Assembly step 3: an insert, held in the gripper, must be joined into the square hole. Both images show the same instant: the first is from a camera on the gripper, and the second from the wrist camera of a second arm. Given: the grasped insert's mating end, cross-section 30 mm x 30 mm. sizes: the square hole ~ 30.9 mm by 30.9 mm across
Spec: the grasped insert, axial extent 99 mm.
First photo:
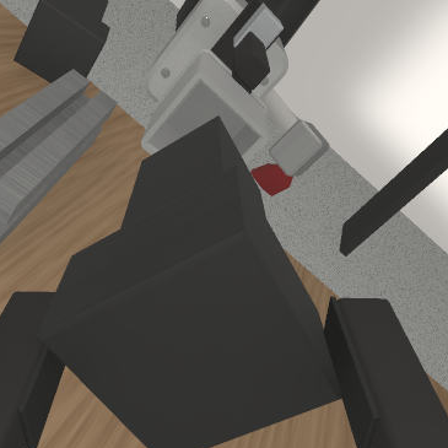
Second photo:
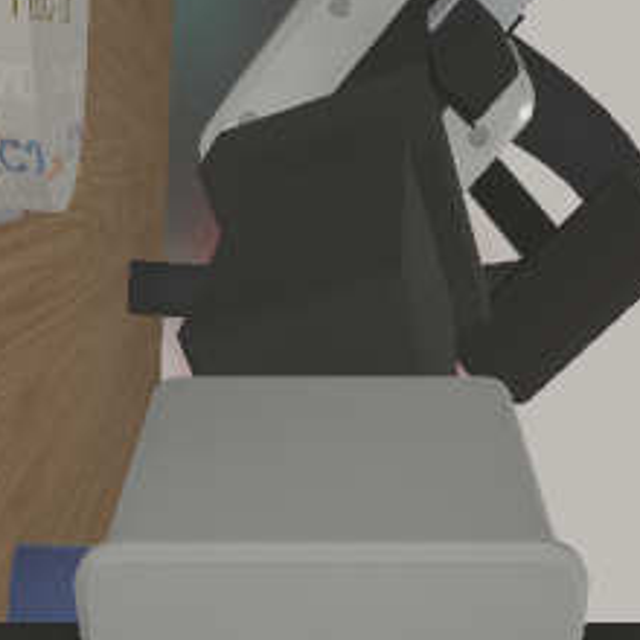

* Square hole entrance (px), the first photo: (204, 141)
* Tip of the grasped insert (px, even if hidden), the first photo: (202, 174)
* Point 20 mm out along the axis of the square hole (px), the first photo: (201, 160)
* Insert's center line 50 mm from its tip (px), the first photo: (200, 243)
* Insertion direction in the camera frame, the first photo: [0.05, -0.59, 0.80]
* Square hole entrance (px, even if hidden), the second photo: (331, 533)
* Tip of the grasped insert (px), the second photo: (324, 412)
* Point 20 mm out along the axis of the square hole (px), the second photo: (331, 453)
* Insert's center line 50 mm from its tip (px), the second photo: (343, 284)
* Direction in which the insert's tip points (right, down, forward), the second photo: [-0.06, 0.54, -0.84]
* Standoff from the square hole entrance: 28.3 mm
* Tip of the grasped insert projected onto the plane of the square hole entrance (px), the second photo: (323, 519)
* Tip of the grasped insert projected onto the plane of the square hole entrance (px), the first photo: (206, 145)

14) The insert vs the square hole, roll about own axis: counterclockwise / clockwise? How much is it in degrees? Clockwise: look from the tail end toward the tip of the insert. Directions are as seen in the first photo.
Clockwise, 18°

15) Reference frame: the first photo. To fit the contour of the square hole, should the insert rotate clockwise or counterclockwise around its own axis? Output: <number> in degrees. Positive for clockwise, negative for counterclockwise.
-18

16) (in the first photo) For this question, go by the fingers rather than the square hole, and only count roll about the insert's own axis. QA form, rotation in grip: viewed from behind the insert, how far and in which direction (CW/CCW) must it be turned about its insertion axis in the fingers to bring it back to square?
31° CW

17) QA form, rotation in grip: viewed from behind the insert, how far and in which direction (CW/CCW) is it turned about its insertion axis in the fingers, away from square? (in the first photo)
31° CCW

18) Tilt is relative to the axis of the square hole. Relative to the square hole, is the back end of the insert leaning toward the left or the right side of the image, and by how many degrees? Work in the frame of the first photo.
Toward the right side, 2 degrees

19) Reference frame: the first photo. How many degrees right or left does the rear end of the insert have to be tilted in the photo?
2° left.

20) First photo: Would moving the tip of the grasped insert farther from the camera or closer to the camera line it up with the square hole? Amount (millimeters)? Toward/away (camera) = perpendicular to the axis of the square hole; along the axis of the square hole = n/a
Closer, 1.8 mm

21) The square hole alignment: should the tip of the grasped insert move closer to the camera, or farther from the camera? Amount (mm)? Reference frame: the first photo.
Closer, 1.8 mm

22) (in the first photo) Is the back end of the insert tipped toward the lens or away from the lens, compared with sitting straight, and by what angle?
Toward the lens, 2°

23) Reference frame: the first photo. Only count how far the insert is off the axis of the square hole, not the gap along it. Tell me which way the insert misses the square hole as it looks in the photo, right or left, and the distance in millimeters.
Right, 1.0 millimeters

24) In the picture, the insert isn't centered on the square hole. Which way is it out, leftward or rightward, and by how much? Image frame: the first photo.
Rightward, 1.0 mm

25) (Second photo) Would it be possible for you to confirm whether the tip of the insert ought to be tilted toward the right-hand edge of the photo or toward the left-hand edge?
It ought to be tilted toward the right-hand edge.

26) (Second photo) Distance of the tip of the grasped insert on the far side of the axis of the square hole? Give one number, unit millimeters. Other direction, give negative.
-1.8

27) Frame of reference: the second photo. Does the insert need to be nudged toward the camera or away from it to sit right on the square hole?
Away from it
